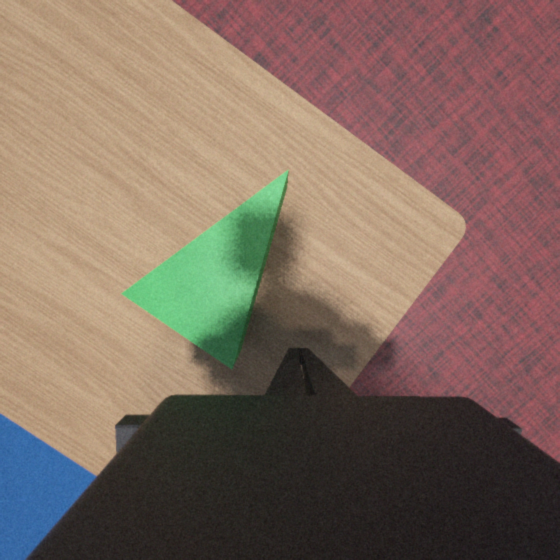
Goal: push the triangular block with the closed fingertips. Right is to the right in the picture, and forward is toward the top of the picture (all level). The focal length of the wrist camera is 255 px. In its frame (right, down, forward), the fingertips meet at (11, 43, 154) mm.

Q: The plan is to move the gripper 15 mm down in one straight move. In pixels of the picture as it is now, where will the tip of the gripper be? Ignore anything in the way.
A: (296, 342)

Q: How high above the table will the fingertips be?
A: -10 mm

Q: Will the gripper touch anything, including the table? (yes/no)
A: yes
